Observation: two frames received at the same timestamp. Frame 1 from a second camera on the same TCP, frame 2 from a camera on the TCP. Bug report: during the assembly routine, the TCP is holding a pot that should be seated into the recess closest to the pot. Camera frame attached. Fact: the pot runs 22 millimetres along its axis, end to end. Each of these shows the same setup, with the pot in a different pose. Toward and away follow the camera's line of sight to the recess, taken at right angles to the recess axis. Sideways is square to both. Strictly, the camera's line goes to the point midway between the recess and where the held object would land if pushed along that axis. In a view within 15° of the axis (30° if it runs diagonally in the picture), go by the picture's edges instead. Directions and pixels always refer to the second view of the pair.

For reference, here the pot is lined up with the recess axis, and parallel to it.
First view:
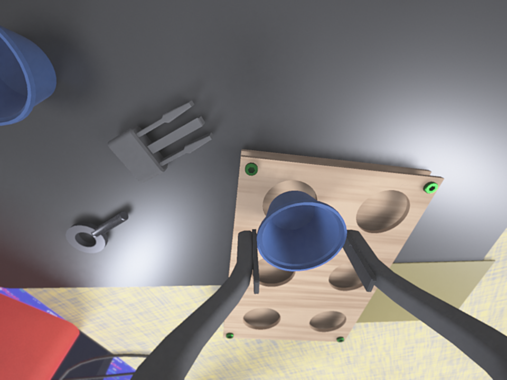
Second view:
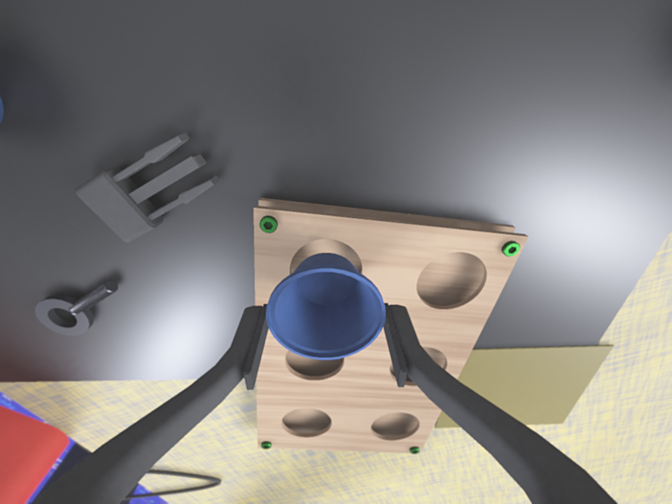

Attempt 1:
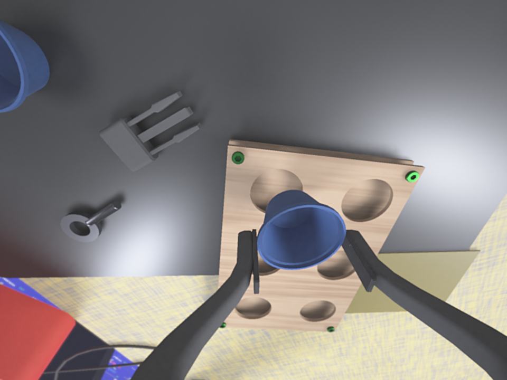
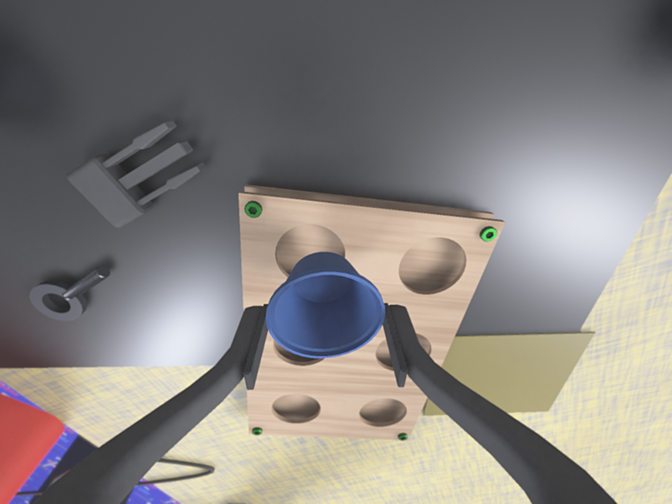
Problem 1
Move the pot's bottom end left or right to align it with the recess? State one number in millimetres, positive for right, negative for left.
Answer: -5.4

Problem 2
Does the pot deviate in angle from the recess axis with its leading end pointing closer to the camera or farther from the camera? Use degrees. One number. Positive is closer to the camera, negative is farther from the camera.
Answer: 3

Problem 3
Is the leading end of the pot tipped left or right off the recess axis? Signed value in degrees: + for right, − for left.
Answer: -4

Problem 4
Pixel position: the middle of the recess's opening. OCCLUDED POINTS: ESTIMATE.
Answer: (310, 256)

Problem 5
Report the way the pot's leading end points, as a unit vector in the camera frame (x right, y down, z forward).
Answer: [-0.09, -0.54, 0.84]

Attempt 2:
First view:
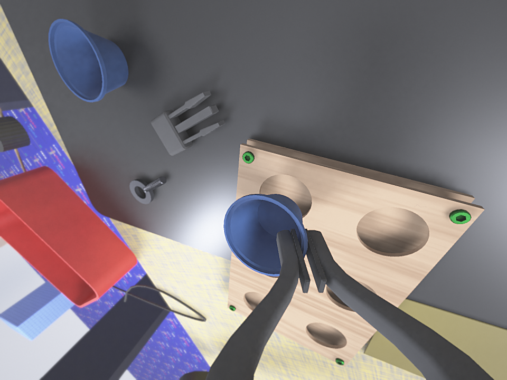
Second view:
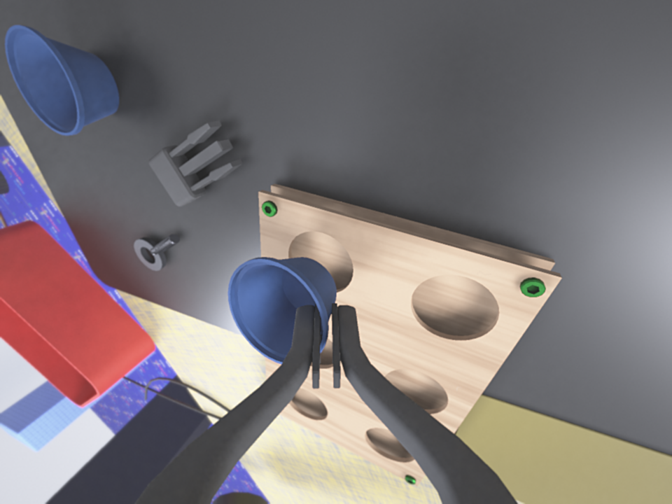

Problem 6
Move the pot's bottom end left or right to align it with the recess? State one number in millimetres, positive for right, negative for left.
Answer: -2.3

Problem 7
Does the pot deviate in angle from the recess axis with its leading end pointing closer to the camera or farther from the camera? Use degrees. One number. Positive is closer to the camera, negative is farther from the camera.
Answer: -6

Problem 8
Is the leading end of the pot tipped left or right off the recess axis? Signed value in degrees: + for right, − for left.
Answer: 8

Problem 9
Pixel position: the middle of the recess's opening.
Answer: (319, 264)

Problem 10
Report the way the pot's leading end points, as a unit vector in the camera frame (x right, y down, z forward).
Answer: [0.43, -0.31, 0.84]
